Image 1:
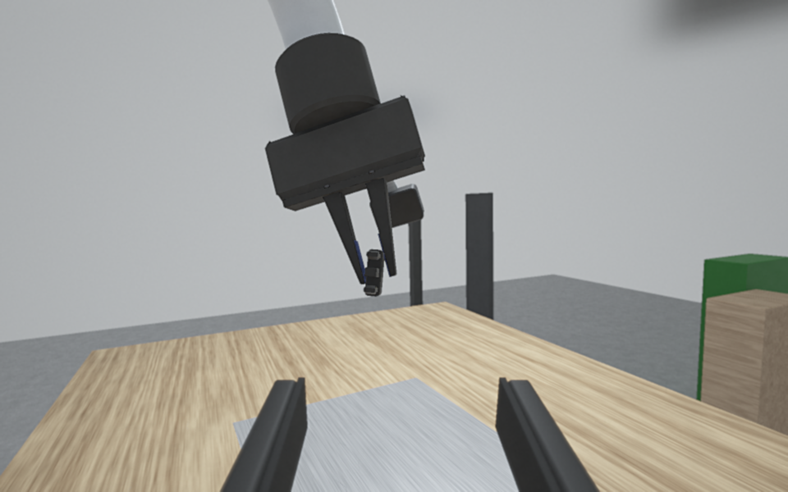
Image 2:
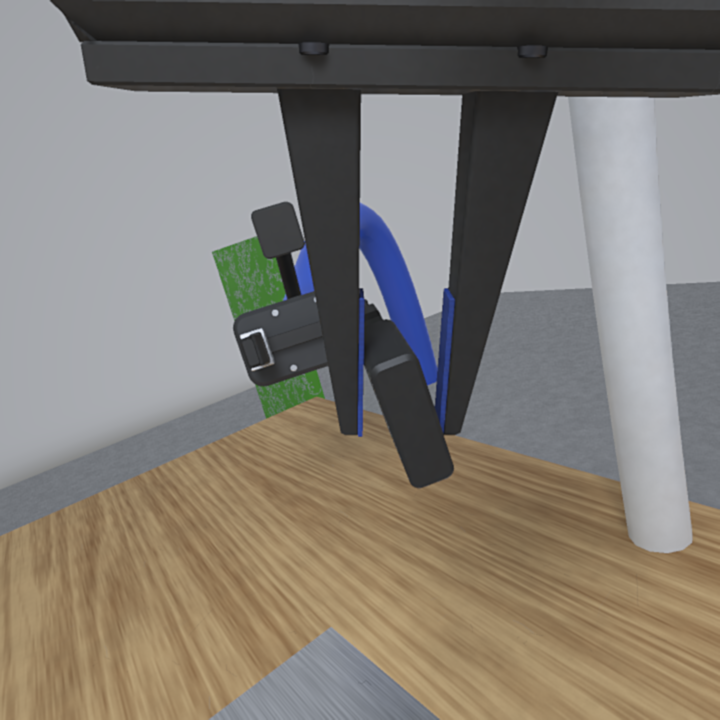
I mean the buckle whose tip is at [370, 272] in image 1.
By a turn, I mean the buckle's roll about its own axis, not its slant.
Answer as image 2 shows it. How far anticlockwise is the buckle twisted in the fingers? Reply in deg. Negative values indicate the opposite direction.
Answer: 20
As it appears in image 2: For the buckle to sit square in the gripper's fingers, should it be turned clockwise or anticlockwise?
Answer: clockwise
